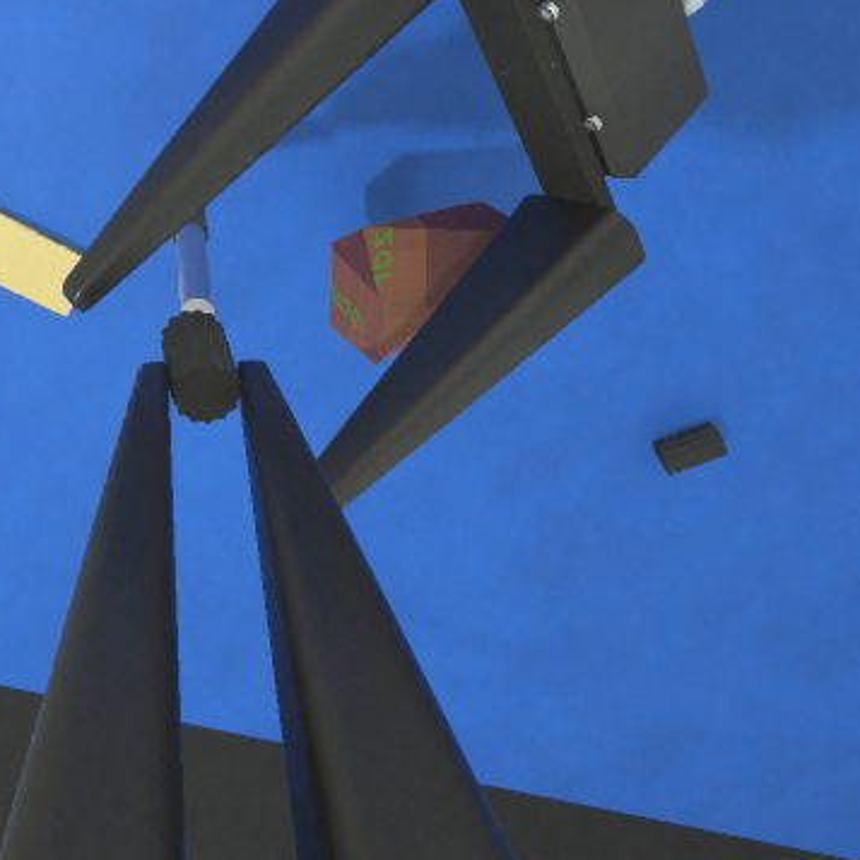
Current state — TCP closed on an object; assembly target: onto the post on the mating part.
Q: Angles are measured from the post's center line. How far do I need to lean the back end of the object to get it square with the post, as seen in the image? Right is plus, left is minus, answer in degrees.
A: -5.3°
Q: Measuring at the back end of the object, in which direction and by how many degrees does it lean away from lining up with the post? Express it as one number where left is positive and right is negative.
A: -5.3°
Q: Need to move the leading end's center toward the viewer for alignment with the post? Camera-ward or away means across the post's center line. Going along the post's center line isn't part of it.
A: No
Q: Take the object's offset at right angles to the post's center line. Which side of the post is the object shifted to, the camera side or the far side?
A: The camera side, 5.4 mm.
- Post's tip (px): (197, 312)
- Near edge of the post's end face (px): (196, 298)
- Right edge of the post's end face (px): (214, 311)
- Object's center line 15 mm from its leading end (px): (202, 373)
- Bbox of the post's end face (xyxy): [180, 298, 214, 327]
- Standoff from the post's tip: 20.1 mm
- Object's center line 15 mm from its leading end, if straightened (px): (195, 374)
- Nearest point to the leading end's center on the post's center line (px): (201, 356)
